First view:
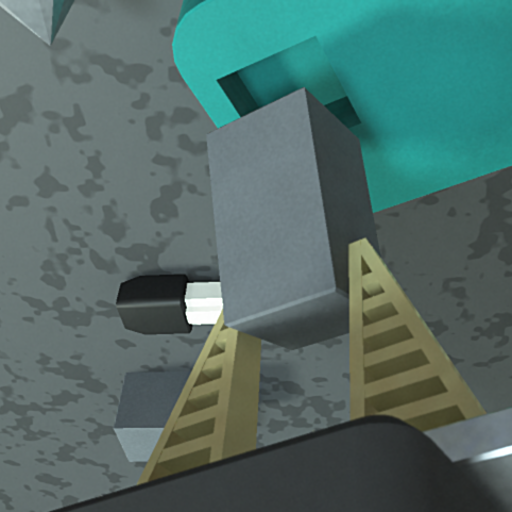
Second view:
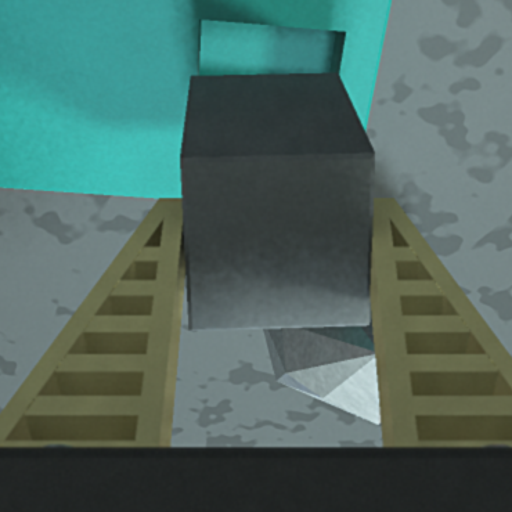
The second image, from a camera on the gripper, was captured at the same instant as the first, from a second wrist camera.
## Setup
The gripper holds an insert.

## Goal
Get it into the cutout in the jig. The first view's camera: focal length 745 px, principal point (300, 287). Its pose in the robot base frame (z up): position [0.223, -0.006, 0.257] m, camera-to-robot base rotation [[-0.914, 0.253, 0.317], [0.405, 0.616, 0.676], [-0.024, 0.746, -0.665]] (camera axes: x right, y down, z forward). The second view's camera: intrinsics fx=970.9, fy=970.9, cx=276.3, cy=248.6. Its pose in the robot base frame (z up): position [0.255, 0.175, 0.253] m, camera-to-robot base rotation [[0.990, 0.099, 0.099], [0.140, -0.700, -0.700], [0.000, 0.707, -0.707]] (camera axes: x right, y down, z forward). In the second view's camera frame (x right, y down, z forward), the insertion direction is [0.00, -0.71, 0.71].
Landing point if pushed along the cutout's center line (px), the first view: (287, 96)
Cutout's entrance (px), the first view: (290, 102)

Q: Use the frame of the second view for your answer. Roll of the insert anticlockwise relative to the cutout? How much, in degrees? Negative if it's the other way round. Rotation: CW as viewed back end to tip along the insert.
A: +5

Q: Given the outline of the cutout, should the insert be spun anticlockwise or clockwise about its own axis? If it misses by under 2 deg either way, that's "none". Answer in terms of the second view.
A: Clockwise
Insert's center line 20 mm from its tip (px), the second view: (271, 186)
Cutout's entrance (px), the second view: (266, 86)
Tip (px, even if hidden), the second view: (265, 144)
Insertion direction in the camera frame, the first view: [0.02, -0.75, 0.67]
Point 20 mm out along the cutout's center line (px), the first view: (287, 159)

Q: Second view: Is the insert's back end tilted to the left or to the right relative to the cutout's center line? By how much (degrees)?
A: 3 deg right
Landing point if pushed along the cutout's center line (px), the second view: (266, 93)

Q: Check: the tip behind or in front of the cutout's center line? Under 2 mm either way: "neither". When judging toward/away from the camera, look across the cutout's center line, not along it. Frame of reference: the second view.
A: neither

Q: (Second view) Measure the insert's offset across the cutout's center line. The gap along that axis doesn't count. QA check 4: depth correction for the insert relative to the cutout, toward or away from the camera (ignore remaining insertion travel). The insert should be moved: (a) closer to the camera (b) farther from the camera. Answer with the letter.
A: a
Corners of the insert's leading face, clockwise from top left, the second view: (194, 78), (334, 75), (332, 205), (199, 209)
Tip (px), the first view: (284, 134)

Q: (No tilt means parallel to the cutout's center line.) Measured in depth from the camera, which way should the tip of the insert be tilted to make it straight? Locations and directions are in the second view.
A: Toward the camera

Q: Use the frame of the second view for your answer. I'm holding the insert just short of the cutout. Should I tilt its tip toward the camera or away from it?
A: Toward the camera.
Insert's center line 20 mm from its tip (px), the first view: (296, 221)
